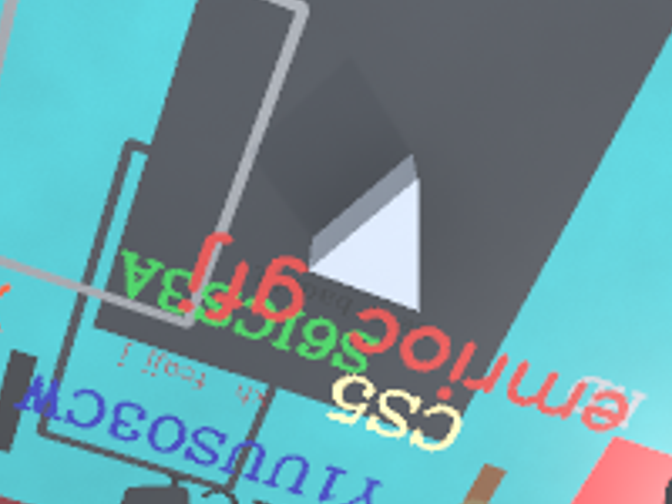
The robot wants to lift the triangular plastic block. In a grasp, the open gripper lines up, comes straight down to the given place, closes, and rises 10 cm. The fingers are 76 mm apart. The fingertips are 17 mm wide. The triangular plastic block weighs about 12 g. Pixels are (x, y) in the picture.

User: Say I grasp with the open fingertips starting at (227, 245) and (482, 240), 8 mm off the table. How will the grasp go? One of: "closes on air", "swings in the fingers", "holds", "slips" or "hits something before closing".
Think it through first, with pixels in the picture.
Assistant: Way in: clear.
The fingers overlap it by 14 mm from their tips.
Width at the pads: 30 mm
Once gripped, the pads press on it head-on.
Weight: about 12 g
Center of mass: (380, 238), 5 mm horizontally from the middle of where it's gripped
The pads can hold that.
Answer: holds
